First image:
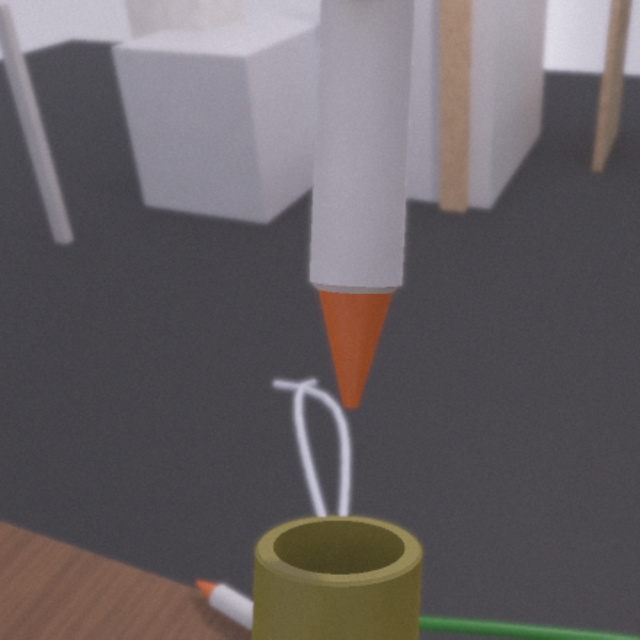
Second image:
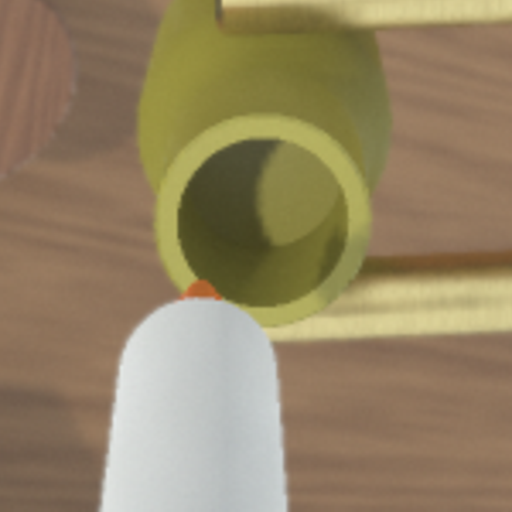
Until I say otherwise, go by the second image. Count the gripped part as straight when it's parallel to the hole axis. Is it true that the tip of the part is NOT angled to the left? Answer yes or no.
no
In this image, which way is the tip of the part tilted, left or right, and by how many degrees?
Left, 2 degrees
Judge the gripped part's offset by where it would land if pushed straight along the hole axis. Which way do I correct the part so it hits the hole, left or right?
right
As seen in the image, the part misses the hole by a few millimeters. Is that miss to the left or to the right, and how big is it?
To the left, 5.3 mm
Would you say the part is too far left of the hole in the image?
Yes
